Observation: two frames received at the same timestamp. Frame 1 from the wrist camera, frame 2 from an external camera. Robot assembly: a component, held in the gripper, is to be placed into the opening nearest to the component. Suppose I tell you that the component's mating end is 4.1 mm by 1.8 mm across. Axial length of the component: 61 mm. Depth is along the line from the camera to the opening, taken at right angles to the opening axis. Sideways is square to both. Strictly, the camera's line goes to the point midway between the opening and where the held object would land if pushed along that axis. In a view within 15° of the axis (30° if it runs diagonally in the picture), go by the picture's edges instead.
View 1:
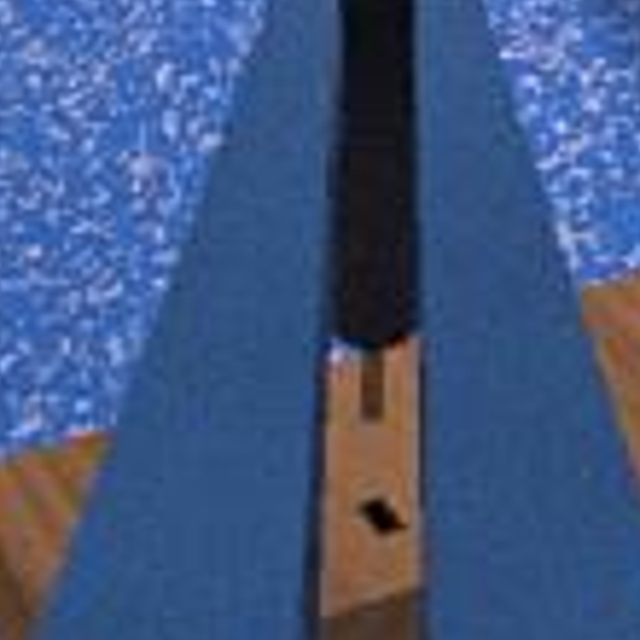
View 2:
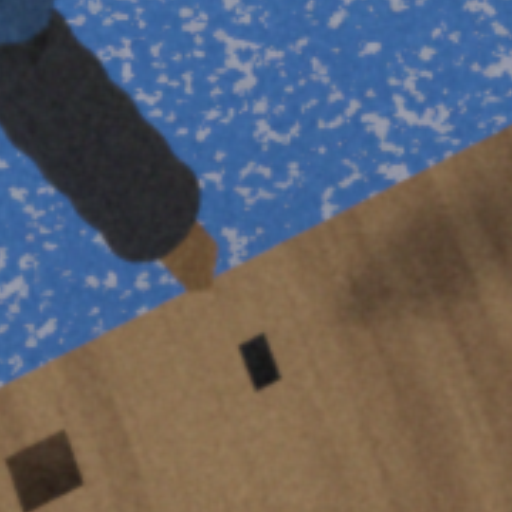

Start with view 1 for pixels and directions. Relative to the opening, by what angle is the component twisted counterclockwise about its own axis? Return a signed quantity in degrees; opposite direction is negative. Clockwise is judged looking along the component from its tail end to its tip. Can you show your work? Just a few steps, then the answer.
Across its tip, its midline runs from (362, 408) to (381, 408)
Matched to the opening, that would run from (363, 411) to (380, 406)
So it's rolled about 27° clockwise
Answer: -27
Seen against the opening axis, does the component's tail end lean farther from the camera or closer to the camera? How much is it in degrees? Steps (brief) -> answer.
If it were straight, the component would be seen about 55° from end-on
It's seen about 52° from end-on
Its tail end leans 55 - 52 = 3° closer to the camera, so its tip points farther from the camera
Answer: 3 degrees closer
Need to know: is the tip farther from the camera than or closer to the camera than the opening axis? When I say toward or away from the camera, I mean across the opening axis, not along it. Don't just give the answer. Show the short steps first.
View 1: tip at (372, 408), opening at (380, 516)
View 2: tip at (205, 270), opening at (259, 362)
Let g be the gap along the axis, d the offset away from view 1's camera, and s the offset to the right in view 1
s ≈ -0.7 mm
In view 1 it looks 8.5 mm out along the axis: 0.79 g + 0.61 d = 8.5
In view 2 it looks 7.8 mm out along the axis: 0.58 g - 0.57 d + 0.59 s = 7.8
Solving: g = 12.3 mm, d = -1.9 mm
Answer: closer
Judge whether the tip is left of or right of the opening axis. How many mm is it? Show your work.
Tip at (372, 408), opening at (380, 516)
Gap along the axis ≈ 12.3 mm
Pushed straight in, it lands at (372, 531)
Its miss has a component of 8.1 px left
Scale that way ≈ 11.62 px/mm
Offset = 8.1 / 11.62 = 0.7 mm
Answer: 0.7 mm left
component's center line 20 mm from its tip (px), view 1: (375, 204)
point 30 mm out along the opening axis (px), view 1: (380, 210)
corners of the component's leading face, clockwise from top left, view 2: (199, 250), (218, 249), (211, 291), (192, 292)
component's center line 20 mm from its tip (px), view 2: (81, 130)
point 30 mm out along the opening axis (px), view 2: (86, 183)
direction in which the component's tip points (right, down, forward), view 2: [0.25, 0.34, 0.91]
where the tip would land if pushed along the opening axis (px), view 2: (270, 339)
